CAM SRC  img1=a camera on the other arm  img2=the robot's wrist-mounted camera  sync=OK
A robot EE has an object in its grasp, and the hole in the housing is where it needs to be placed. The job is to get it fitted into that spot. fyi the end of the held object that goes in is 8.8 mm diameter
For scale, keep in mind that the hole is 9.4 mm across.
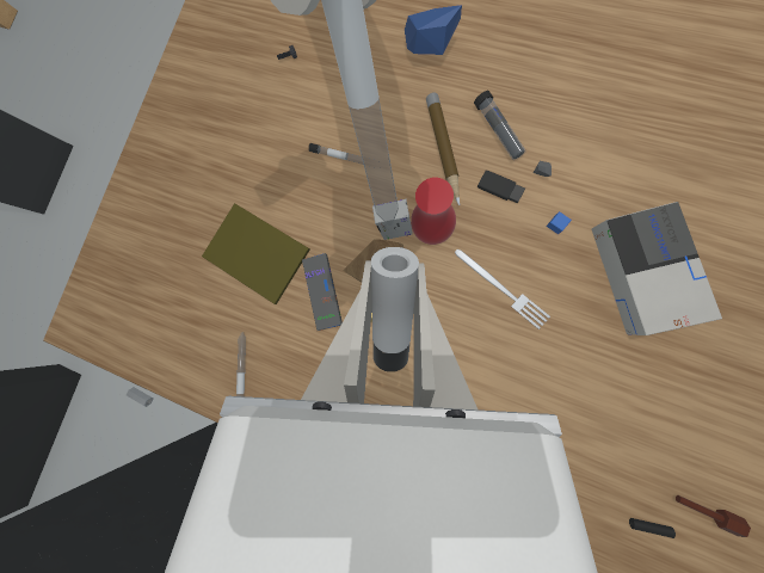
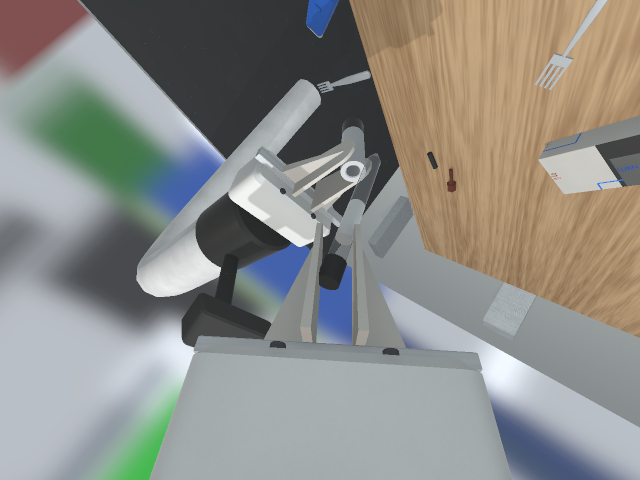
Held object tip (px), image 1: [390, 223]
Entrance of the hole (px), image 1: [394, 261]
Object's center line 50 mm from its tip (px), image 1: [362, 95]
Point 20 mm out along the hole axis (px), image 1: [396, 213]
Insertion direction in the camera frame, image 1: [-0.01, 0.71, 0.70]
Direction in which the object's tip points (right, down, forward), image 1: [0.17, 0.56, 0.81]
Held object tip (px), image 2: [376, 154]
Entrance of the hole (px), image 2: [353, 171]
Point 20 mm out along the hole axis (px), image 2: [353, 190]
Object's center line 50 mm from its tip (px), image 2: [356, 207]
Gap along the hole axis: 2.5 mm
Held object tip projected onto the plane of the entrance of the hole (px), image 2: [375, 152]
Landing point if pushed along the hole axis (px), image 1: [389, 229]
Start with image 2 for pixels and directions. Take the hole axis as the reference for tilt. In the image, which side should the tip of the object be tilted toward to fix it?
Left
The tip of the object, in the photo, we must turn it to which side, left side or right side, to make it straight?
left
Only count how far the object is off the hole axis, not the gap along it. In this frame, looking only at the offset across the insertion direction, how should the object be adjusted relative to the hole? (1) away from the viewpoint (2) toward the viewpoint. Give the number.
1
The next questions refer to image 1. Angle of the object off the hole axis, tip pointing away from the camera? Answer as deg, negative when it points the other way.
12
